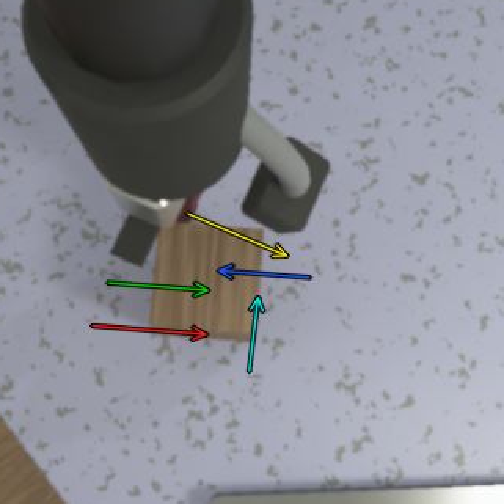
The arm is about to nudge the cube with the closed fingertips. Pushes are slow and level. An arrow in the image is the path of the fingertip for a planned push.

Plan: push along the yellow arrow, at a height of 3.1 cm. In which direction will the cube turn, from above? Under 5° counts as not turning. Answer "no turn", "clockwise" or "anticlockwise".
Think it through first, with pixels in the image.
The push goes from [187, 213] to [286, 255].
In the image, it goes mostly right.
The center of mass is at [209, 286].
The push's line passes above the center of mass.
Pushing right, above the center of mass, turns it clockwise.
Answer: clockwise
